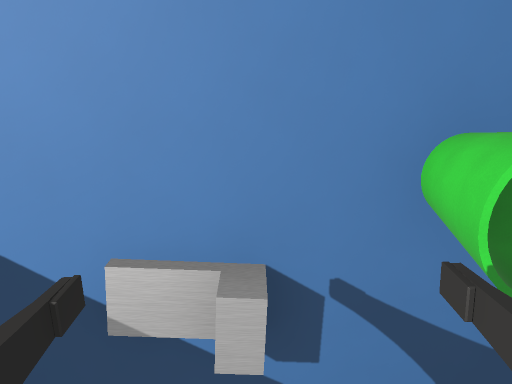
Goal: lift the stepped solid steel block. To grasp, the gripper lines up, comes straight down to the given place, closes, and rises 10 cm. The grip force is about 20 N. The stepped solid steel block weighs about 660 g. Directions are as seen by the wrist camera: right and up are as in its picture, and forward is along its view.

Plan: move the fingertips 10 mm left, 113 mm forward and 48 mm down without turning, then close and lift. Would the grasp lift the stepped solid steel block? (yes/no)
yes
